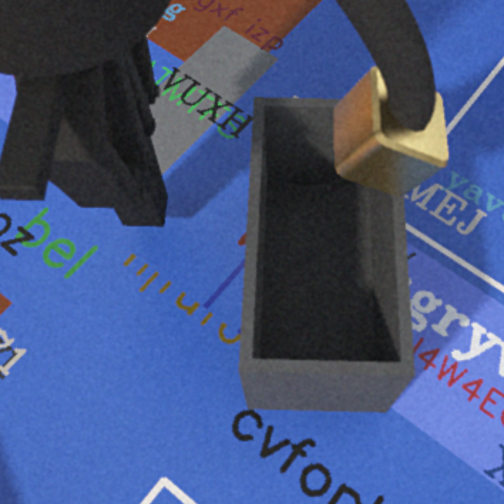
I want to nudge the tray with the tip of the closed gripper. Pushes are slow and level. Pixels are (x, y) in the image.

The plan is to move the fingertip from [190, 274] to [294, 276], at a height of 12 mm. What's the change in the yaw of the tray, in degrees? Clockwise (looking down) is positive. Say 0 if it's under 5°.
0

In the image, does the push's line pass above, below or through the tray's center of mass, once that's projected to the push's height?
Through it

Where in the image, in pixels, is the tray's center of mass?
[320, 262]

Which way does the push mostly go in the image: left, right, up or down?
right
